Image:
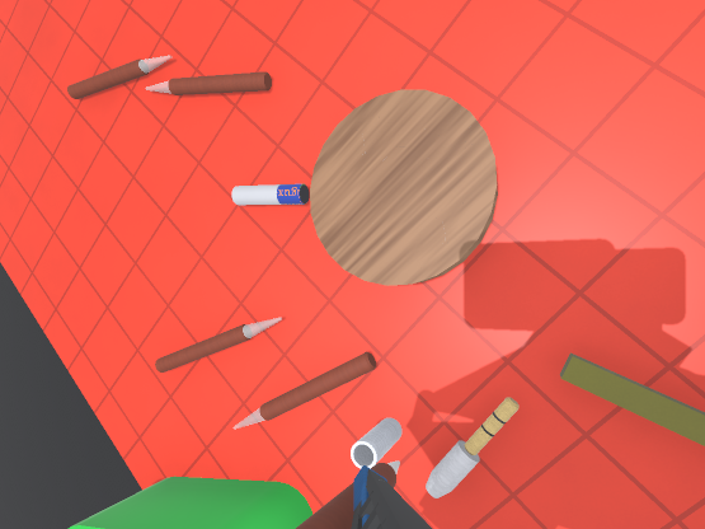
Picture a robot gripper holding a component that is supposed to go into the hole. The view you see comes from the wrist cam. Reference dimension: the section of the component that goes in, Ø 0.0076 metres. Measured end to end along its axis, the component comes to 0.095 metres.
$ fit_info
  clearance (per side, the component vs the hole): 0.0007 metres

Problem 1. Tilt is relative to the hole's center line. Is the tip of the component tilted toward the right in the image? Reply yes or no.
no
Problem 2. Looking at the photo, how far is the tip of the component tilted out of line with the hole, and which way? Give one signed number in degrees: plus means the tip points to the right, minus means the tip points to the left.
-6°
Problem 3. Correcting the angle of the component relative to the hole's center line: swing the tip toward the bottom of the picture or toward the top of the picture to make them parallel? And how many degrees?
11° up
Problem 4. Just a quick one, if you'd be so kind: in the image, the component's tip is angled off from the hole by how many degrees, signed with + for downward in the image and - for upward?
+11°
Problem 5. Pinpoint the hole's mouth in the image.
(363, 455)
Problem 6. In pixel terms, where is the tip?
(398, 462)
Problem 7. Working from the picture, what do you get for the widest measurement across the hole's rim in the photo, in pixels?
23
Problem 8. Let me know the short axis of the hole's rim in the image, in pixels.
19
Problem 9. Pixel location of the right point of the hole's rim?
(373, 457)
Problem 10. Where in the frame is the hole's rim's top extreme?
(363, 444)
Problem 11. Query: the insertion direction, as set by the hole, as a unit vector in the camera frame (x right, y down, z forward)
[0.40, 0.00, 0.91]
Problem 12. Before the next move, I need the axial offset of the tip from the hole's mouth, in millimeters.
1.4
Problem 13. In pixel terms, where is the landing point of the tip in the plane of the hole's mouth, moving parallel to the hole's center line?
(399, 461)
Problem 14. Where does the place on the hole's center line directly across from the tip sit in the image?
(362, 456)
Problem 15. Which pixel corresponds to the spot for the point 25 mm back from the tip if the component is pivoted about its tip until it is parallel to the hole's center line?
(375, 491)
